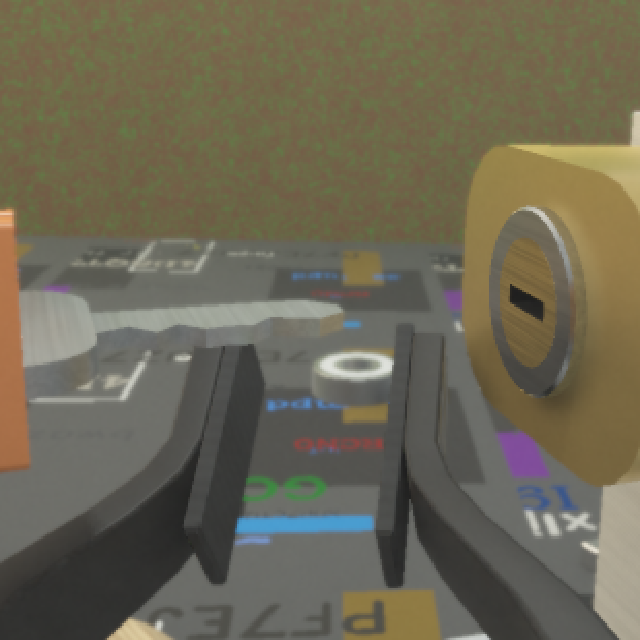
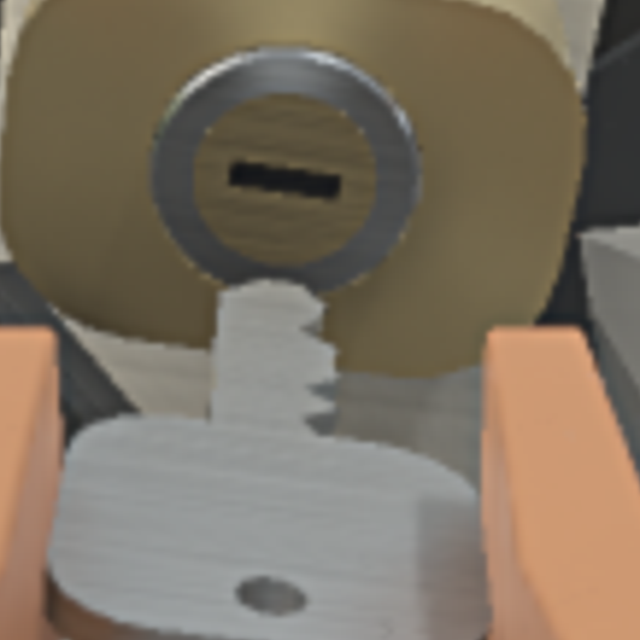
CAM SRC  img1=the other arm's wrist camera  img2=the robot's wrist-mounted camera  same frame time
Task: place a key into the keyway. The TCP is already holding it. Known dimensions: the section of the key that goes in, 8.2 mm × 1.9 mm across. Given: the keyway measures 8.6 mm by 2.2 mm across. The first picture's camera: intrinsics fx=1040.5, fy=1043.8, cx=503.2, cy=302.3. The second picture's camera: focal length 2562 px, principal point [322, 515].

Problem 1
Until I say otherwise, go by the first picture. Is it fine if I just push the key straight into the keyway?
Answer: Yes. It's lined up and straight, so push it straight in.
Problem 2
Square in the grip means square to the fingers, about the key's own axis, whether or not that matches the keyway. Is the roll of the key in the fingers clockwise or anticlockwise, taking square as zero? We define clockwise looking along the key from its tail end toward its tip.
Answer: Clockwise
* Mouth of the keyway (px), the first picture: [526, 302]
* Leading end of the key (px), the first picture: [340, 316]
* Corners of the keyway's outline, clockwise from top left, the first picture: [510, 283], [544, 302], [543, 322], [509, 302]
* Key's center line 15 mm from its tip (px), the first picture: [188, 327]
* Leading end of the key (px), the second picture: [279, 294]
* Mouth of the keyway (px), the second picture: [284, 180]
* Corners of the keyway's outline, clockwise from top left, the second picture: [231, 158], [342, 175], [337, 201], [227, 185]
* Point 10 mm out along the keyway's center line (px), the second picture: [282, 230]
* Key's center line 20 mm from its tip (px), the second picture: [274, 424]
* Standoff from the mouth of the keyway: 21.0 mm
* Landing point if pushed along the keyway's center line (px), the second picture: [284, 182]
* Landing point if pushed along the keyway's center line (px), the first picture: [526, 304]
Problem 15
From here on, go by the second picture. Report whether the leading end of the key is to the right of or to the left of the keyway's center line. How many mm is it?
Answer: 0.0 mm
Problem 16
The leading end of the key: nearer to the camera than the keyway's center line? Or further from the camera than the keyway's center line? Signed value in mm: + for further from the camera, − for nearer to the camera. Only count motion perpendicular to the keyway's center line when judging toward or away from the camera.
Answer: 0.2
